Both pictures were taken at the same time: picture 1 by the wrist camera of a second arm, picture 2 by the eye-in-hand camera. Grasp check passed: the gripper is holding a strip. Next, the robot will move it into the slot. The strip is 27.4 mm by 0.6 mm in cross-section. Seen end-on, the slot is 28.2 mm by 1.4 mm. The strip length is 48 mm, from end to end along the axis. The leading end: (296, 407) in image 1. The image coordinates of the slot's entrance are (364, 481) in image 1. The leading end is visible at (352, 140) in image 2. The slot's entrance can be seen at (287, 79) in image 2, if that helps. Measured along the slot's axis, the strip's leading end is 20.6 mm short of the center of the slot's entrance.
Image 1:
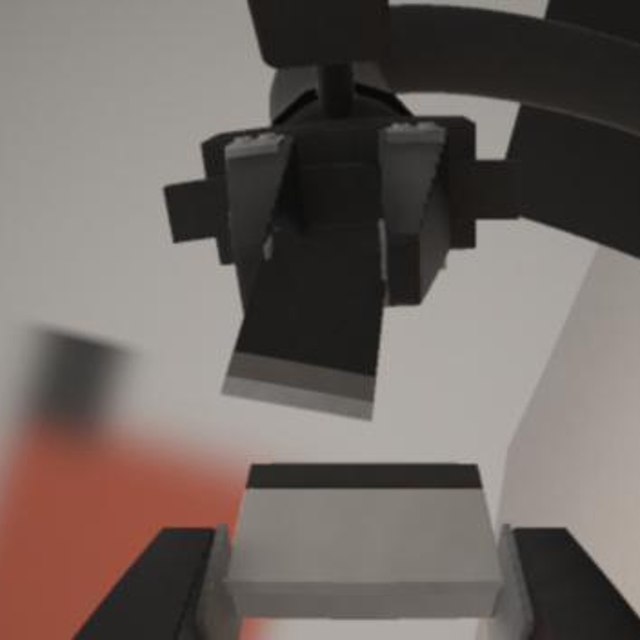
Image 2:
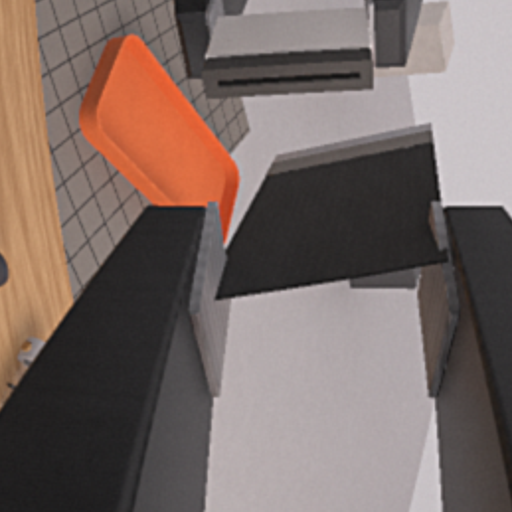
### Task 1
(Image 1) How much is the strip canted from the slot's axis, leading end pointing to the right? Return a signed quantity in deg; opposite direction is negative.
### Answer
-3
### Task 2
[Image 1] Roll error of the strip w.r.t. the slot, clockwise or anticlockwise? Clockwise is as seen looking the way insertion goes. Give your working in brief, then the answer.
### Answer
Across its leading end, its midline runs from (223, 394) to (368, 420)
Matched to the slot, that would run from (224, 403) to (370, 411)
So it's rolled about 12° anticlockwise
So: anticlockwise
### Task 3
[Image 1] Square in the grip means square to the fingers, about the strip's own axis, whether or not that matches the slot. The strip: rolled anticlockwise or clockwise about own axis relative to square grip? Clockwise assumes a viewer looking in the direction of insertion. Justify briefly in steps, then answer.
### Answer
Across its leading end, its midline runs from (223, 394) to (368, 420)
Square in the fingers, that would run from (225, 405) to (370, 409)
So it's rolled about 15° anticlockwise
So: anticlockwise
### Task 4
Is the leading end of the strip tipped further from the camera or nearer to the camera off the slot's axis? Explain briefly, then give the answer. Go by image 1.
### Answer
Leading end at (296, 407)
30 mm back along its center line: (319, 293)
If it were straight, that would be at (309, 334)
The difference has a component of 45.1 px nearer to the camera
At about 4.25 px/mm, that's 45.1 / 4.25 = 10.6 mm
Its rear end leans asin(10.6 / 30) = 21° that way, so its leading end points further from the camera
So: further
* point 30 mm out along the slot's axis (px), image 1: (364, 381)
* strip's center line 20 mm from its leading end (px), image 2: (342, 183)
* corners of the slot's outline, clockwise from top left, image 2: (217, 81), (359, 72), (359, 78), (218, 87)
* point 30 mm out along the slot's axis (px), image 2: (279, 181)
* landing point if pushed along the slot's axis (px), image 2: (349, 75)
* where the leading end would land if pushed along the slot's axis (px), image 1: (283, 480)
